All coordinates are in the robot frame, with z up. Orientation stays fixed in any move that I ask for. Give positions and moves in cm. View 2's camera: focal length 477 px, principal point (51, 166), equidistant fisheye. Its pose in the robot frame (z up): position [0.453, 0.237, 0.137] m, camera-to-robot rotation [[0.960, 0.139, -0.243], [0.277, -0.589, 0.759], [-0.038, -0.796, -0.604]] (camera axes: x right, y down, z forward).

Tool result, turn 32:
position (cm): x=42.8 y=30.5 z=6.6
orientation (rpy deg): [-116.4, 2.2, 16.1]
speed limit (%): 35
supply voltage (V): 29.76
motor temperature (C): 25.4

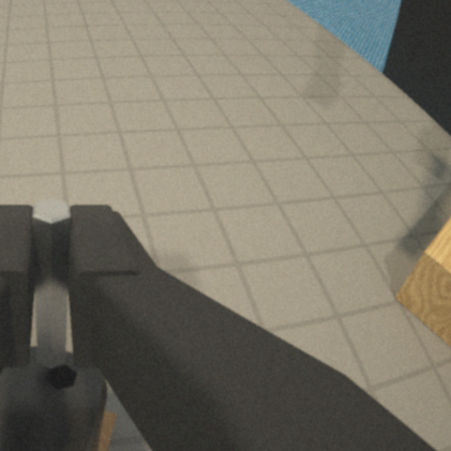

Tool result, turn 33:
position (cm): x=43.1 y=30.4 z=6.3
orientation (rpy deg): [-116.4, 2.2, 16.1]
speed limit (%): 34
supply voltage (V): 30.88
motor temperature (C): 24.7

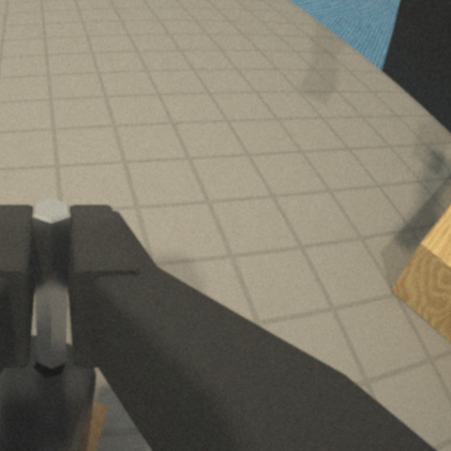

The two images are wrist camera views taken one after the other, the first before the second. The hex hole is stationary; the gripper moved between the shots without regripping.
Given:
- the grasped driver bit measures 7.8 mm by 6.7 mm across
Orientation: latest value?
[-116.4, 2.2, 16.1]
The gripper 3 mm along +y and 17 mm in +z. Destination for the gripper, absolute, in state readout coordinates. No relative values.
x=43.1 y=30.7 z=8.0
